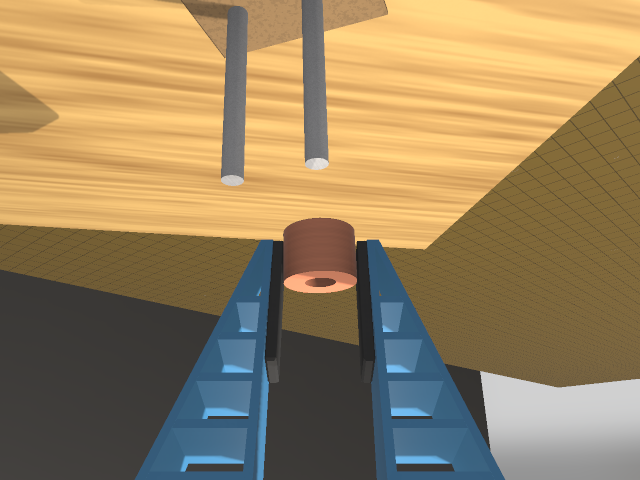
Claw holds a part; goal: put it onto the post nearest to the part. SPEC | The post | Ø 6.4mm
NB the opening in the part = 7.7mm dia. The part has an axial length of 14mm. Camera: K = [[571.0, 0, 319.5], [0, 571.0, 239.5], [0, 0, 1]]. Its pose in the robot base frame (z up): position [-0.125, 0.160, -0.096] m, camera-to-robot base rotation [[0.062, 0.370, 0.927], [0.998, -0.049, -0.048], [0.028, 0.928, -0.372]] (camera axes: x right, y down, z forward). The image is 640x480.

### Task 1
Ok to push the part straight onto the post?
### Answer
Yes. It's lined up and straight, so push it straight on.
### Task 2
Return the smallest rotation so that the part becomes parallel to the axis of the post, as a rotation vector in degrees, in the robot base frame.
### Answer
[0, 0, 0]
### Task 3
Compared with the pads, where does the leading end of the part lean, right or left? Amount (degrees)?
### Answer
2° left
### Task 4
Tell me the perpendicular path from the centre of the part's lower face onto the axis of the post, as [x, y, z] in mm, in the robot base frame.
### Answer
[-0.3, 0.0, 0.0]
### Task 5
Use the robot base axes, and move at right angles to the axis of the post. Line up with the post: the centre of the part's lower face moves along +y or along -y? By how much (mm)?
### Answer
0.0 mm
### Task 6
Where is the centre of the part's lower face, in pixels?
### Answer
[318, 231]
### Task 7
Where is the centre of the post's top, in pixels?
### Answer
[316, 164]
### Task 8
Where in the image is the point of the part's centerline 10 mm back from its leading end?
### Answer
[320, 269]
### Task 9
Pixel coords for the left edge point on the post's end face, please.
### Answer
[304, 164]
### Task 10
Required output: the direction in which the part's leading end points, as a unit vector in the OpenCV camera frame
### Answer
[-0.03, -0.93, 0.37]
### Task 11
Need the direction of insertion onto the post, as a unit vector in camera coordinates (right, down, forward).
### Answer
[-0.03, -0.93, 0.37]
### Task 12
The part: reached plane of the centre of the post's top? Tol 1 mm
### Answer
no
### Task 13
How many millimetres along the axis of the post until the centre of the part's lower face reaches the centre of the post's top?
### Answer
19.4 mm
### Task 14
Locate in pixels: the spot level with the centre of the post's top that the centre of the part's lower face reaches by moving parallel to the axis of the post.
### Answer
[316, 164]
